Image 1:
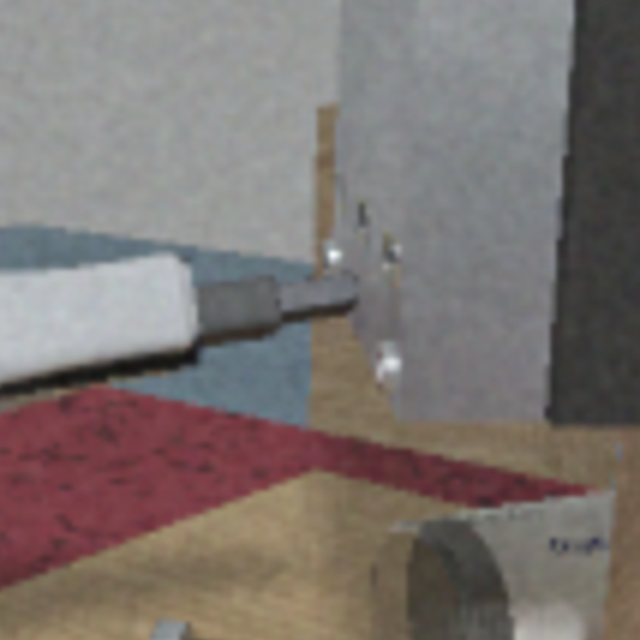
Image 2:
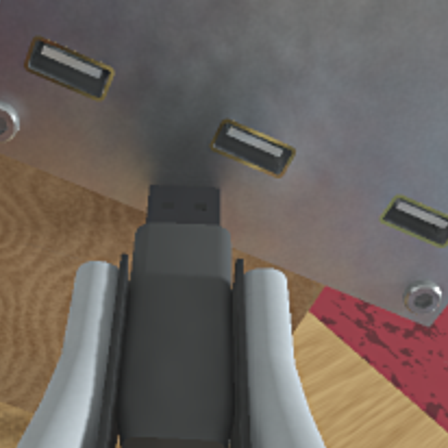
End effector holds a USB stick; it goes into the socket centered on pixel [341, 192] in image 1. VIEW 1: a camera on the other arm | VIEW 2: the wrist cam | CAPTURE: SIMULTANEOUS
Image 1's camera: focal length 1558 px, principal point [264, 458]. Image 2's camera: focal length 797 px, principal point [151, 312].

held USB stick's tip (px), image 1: [352, 293]
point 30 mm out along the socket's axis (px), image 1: [162, 190]
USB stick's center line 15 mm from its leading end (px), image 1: [256, 309]
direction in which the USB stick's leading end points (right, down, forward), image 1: [0.98, -0.17, 0.07]
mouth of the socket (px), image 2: [69, 69]
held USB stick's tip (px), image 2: [184, 196]
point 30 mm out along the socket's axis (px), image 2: [36, 147]
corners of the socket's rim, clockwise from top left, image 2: [36, 38], [111, 71], [100, 98], [26, 67]
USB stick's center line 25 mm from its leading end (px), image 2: [180, 298]
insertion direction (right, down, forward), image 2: [0.05, -0.58, 0.82]
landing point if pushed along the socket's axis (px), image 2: [184, 195]
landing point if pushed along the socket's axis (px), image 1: [355, 293]

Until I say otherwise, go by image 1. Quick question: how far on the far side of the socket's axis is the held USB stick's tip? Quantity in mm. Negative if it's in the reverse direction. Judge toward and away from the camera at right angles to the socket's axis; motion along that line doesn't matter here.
-23.1

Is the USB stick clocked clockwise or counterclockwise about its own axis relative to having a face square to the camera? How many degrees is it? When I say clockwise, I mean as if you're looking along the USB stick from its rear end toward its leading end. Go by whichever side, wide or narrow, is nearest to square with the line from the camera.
Hard to tell from this view: somewhere between 0 degrees and 36 degrees counterclockwise. I'd look again from closer, or from another side.

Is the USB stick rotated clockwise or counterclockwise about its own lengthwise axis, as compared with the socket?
counterclockwise

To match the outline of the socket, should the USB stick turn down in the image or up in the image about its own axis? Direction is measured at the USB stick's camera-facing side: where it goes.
down

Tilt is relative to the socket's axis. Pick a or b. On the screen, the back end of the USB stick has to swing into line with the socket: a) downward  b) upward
b

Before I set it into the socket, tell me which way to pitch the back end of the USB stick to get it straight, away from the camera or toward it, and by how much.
Away from the camera by 2°

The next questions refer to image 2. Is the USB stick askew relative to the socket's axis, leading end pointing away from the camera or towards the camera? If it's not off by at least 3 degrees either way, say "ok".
towards

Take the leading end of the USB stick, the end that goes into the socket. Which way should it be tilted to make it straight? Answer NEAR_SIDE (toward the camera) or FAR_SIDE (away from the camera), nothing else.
FAR_SIDE
